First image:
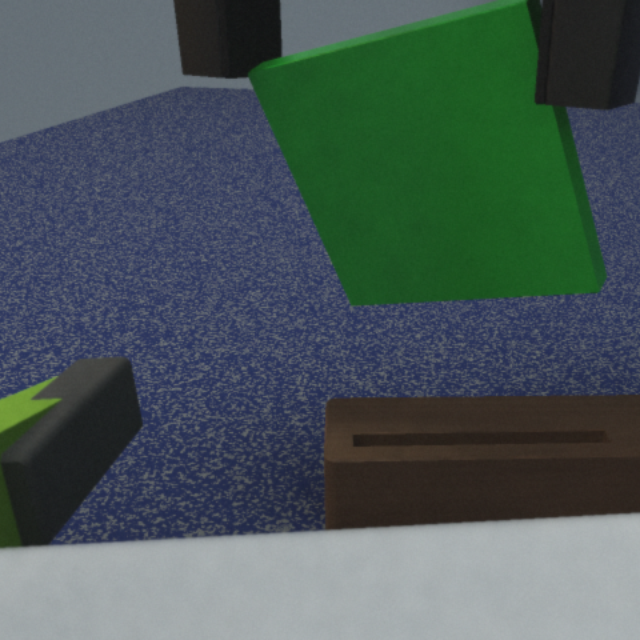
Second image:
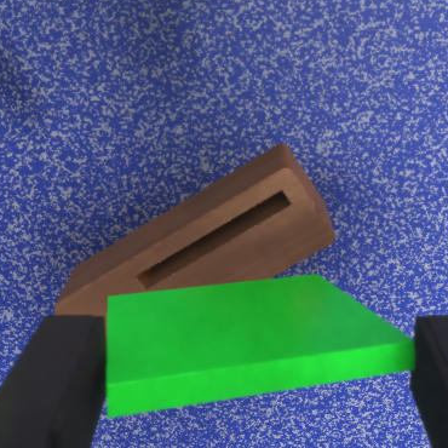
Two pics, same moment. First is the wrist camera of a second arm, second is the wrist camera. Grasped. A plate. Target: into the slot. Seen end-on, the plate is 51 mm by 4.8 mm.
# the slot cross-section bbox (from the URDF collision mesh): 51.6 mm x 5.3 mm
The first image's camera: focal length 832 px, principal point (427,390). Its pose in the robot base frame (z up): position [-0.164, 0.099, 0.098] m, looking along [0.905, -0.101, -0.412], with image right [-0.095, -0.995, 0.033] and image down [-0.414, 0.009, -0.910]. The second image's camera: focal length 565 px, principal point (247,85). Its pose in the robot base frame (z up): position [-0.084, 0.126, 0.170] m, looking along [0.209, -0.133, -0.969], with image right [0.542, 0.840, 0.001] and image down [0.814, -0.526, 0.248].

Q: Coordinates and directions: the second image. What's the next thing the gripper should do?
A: Tilt the plate's rear end 12° left and 20° away from the camera, pivoting on its leading end. Twist it 33° counterclockwise, as seen from its rear end. Move the plate 2.8 mm left and 3.6 mm away from the camera. Then slide it straight in.
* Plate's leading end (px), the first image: (469,293)
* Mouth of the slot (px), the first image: (482,437)
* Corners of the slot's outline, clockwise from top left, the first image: (353,433), (604,429), (612,441), (353,445)
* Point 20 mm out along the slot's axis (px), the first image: (489,344)
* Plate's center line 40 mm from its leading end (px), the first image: (394,80)
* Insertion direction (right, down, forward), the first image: [-0.03, 0.91, 0.41]
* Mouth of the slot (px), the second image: (212,241)
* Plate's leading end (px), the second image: (217,294)
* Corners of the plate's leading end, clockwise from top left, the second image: (107,296), (317,273), (318,293), (108,317)
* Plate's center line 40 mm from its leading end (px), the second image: (260,359)
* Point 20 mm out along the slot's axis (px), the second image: (207,281)
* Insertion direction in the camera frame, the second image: [0.00, -0.25, 0.97]
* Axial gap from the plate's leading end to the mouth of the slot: 30.4 mm
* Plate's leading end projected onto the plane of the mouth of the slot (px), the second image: (222,231)
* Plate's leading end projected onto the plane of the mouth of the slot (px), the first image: (461,440)
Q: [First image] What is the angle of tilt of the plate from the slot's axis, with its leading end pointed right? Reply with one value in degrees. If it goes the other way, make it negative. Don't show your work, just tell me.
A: +20
